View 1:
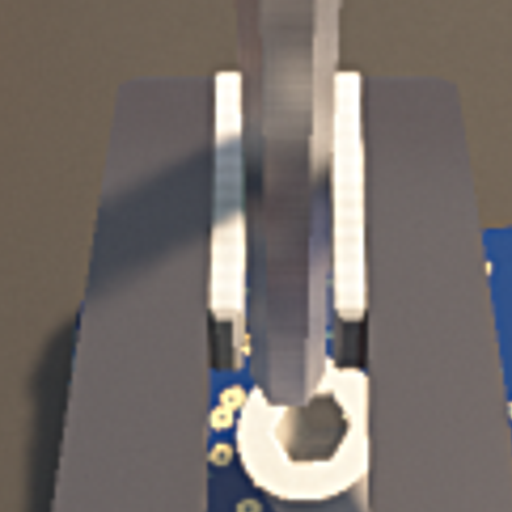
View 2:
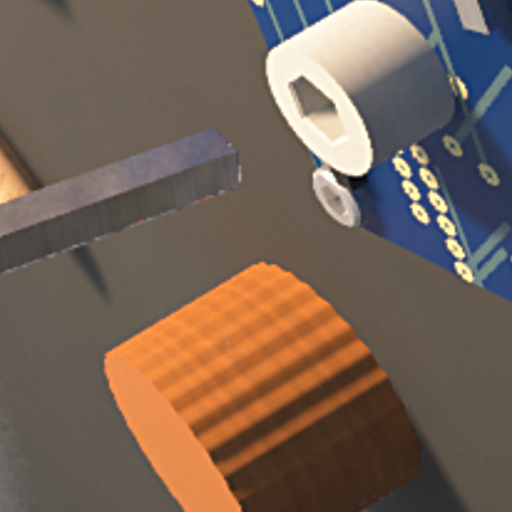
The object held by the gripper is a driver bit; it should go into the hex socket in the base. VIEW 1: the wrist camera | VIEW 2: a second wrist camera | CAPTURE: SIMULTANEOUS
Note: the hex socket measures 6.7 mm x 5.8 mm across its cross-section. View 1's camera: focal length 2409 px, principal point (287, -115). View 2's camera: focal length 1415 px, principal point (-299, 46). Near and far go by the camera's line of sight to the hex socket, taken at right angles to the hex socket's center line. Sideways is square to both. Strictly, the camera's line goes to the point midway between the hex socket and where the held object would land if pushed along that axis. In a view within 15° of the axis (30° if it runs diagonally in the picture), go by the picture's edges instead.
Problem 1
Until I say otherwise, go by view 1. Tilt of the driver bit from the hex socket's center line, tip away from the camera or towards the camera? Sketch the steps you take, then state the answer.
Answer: Tip at (287, 376)
50 mm back along its center line: (287, 109)
If it were straight, that would be at (98, 58)
The difference has a component of 126.4 px towards the camera
At about 13.13 px/mm, that's 126.4 / 13.13 = 9.6 mm
Its rear end leans asin(9.6 / 50) = 11° that way, so its tip points away from the camera
Answer: away

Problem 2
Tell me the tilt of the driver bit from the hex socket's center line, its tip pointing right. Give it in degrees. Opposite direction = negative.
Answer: -10
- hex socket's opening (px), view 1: (310, 427)
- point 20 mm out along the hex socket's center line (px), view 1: (249, 326)
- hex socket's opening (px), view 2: (317, 110)
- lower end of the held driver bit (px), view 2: (222, 159)
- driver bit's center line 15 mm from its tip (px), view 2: (65, 215)
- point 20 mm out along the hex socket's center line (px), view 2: (115, 230)
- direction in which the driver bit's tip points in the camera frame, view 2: [0.93, -0.29, 0.23]
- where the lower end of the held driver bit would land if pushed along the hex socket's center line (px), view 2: (311, 106)
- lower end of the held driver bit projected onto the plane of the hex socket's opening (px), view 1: (313, 420)

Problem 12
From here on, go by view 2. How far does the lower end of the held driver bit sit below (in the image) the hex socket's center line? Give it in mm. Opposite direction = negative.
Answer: -0.6
